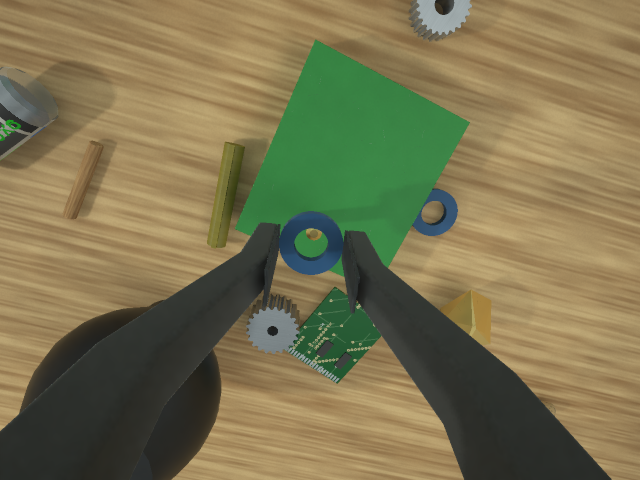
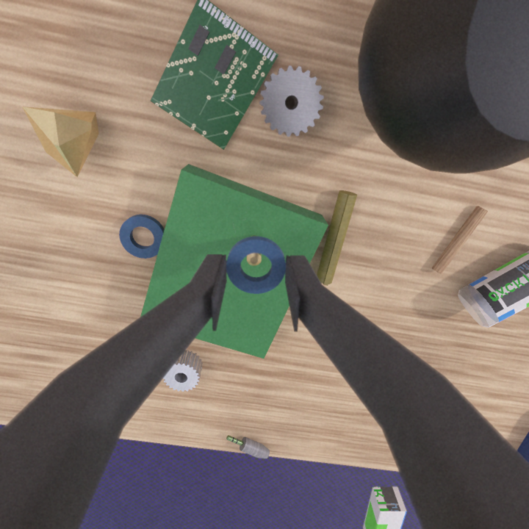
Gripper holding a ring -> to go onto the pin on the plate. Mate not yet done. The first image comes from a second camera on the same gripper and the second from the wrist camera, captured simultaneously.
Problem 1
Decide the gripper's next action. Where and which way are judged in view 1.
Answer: It's lined up and straight, so push it straight on.
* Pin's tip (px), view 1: [313, 233]
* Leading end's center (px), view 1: [311, 241]
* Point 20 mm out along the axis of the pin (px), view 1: [314, 248]
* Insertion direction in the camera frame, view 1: [-0.02, -0.29, 0.96]
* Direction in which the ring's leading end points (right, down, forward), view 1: [-0.03, -0.29, 0.96]
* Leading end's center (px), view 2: [256, 263]
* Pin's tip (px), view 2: [254, 260]
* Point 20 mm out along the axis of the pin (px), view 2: [253, 280]
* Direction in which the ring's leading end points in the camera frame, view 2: [-0.01, -0.42, 0.91]
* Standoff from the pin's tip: 6.6 mm
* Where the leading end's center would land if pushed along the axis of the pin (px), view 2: [256, 257]
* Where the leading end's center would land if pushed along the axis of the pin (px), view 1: [311, 236]
